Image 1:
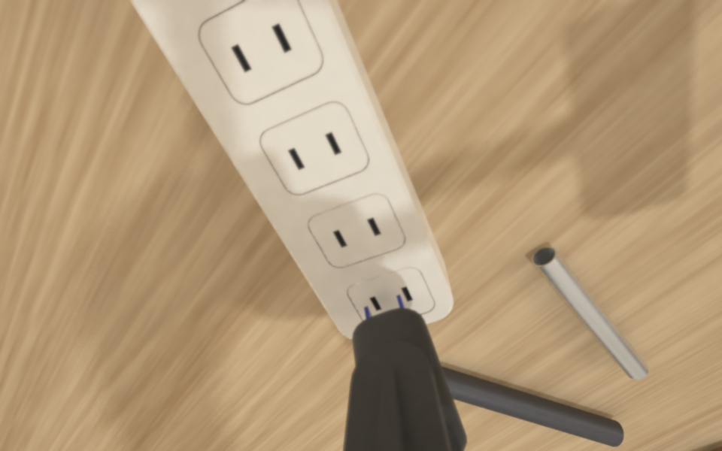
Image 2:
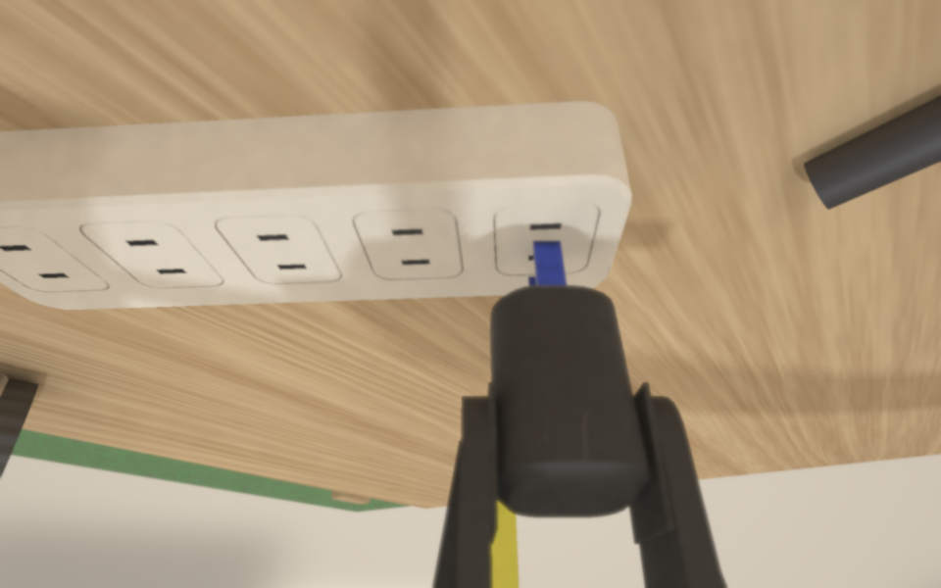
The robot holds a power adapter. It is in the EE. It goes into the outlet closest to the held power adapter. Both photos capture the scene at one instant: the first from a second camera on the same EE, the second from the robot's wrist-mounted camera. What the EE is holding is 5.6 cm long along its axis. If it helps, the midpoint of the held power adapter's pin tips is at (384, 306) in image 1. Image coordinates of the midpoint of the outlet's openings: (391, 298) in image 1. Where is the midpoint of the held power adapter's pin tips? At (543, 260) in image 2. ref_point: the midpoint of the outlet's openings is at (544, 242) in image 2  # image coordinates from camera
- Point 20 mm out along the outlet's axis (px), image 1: (392, 338)
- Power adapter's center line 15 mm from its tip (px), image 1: (391, 334)
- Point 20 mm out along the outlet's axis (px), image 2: (550, 317)
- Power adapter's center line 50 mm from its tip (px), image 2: (566, 465)
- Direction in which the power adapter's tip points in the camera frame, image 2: [0.00, -0.79, 0.62]
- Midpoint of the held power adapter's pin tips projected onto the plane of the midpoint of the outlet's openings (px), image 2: (542, 249)
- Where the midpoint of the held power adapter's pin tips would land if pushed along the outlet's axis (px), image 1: (384, 300)

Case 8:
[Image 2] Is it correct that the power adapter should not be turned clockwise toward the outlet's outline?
Yes

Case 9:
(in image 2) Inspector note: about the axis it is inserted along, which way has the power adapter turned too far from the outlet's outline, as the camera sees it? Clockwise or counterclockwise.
clockwise

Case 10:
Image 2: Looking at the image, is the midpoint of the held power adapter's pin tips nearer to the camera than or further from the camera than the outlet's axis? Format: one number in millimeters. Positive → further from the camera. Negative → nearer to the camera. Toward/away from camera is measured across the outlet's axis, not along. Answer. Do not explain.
2.7

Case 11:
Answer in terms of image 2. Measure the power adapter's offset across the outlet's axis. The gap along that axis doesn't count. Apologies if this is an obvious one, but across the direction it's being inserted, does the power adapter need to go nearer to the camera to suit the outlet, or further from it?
nearer

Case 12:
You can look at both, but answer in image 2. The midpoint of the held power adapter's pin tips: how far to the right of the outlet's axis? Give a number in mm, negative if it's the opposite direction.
-0.5

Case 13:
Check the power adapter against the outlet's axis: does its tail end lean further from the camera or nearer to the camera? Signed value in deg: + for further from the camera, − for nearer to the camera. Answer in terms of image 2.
-8

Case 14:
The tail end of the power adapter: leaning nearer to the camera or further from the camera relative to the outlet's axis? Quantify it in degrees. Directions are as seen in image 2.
Nearer, 8°

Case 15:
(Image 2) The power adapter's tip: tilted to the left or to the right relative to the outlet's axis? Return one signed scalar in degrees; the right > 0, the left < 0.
-1

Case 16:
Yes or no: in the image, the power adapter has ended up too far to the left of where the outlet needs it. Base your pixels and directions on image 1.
Yes

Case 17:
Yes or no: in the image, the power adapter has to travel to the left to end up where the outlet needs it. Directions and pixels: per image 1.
No
